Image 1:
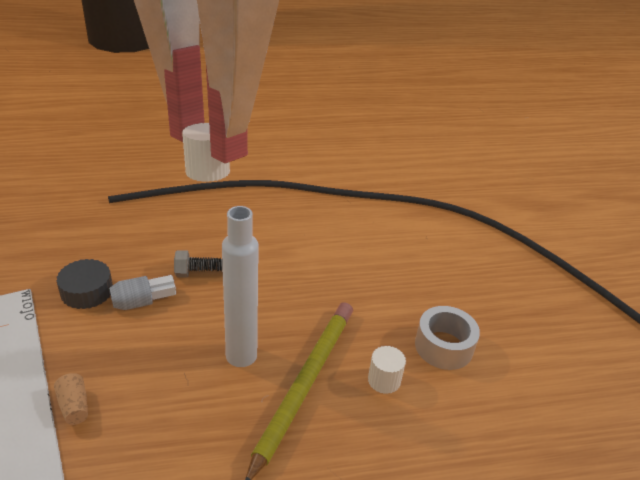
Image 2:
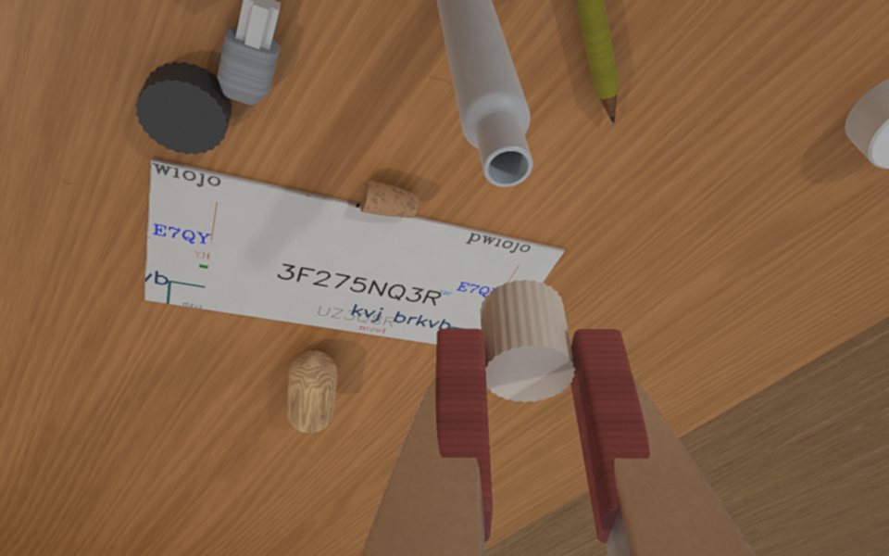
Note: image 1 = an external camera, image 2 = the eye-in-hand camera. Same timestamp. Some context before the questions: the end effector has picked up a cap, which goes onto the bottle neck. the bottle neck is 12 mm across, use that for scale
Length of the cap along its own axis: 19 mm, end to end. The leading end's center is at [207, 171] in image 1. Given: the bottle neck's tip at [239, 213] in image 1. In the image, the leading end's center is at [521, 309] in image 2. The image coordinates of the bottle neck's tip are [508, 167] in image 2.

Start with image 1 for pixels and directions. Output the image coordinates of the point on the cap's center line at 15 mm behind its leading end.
[205, 139]

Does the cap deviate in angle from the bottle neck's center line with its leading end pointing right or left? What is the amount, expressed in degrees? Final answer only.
Right, 1°

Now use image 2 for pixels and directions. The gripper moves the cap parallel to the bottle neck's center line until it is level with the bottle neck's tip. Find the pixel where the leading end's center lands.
[500, 221]

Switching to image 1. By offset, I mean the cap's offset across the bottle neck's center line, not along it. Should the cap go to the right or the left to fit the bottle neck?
It should go to the right.

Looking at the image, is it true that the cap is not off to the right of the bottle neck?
Yes

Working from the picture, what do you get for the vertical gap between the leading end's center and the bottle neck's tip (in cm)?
3.0 cm

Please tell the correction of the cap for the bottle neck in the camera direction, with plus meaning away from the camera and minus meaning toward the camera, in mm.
+10 mm

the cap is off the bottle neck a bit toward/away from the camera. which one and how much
toward, 10 mm

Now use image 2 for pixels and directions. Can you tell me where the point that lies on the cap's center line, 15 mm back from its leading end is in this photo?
[527, 361]

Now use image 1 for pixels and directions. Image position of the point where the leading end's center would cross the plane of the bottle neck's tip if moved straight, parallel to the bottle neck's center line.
[210, 226]

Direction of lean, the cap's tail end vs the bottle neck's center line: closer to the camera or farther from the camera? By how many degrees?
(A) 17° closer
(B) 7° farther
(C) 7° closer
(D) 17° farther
B

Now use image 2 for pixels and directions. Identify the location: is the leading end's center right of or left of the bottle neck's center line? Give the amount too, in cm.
Left, 0.5 cm

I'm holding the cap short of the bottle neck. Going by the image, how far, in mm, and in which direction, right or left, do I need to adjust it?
5 mm, right

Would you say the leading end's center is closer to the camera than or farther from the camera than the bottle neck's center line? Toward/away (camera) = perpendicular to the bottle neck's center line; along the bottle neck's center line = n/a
Farther

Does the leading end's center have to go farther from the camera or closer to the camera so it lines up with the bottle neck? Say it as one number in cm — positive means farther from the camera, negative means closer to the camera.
-1.6
